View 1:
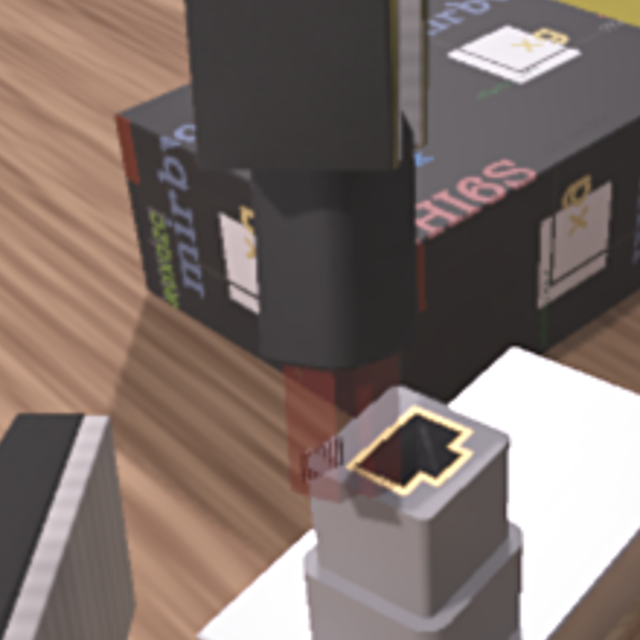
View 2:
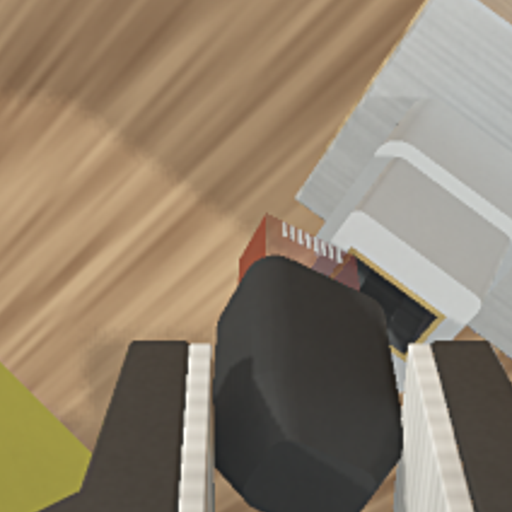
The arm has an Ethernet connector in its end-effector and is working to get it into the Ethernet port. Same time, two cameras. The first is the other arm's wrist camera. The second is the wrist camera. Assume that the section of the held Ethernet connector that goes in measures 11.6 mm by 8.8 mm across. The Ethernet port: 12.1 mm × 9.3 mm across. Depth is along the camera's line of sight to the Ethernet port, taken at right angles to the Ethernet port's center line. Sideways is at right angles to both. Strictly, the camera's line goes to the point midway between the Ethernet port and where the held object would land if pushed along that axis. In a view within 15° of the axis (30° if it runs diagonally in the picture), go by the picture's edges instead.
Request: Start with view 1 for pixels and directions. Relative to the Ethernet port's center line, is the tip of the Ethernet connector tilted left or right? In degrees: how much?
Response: left, 1 degree
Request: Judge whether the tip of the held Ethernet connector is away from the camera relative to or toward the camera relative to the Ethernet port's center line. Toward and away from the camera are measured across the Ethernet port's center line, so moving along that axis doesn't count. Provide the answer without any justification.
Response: toward
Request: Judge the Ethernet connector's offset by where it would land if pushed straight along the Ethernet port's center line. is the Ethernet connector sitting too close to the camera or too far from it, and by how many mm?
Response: too close to the camera, 8.4 mm
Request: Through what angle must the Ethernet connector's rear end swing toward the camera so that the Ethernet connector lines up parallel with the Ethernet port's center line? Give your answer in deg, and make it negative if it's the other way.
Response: 22
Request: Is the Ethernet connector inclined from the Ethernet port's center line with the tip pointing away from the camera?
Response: no
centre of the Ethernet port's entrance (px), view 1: (409, 449)
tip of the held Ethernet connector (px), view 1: (347, 483)
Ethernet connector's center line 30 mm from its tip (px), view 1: (335, 209)
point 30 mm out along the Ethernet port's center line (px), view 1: (401, 224)
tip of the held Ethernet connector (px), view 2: (297, 256)
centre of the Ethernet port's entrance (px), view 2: (379, 305)
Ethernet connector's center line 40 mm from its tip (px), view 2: (308, 466)
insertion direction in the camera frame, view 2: [0.38, -0.53, 0.75]
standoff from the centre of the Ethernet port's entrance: 2.6 mm
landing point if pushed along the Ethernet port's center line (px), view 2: (304, 246)
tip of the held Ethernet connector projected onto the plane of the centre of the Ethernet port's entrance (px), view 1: (348, 501)
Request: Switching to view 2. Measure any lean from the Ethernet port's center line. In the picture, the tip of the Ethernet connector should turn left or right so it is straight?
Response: right
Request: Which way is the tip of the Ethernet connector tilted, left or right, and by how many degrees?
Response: Left, 18 degrees
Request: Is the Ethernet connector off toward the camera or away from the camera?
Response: toward the camera
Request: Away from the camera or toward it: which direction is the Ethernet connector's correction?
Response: Away from the camera.
